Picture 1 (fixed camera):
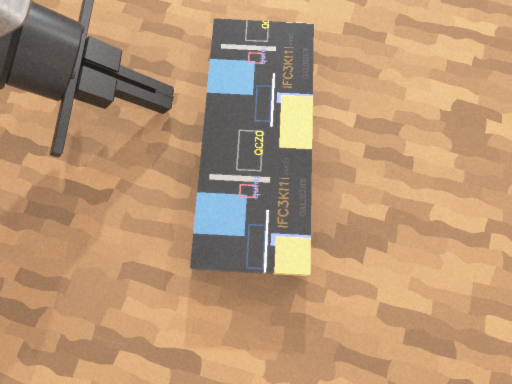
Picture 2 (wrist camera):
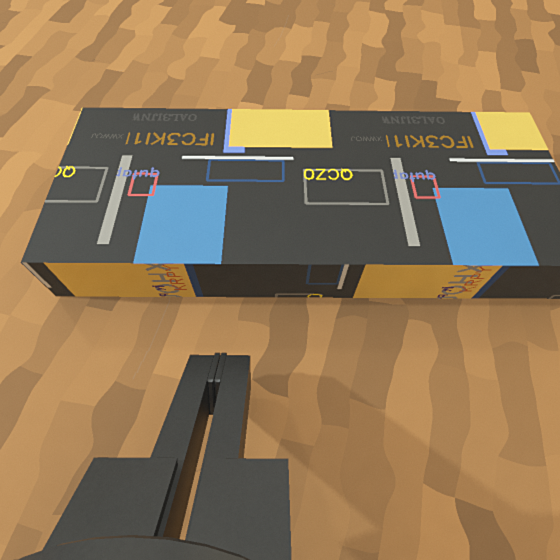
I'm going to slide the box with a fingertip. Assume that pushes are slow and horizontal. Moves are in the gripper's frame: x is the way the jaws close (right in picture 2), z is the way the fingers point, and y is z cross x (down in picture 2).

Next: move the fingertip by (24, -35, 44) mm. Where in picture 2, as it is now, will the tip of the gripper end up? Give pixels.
(293, 232)

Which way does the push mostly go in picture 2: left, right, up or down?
up

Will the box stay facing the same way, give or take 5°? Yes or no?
Yes

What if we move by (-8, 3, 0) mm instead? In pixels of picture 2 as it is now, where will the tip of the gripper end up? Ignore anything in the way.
(198, 376)

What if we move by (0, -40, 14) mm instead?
(222, 240)

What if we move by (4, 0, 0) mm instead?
(232, 368)

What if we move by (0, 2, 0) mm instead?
(222, 374)
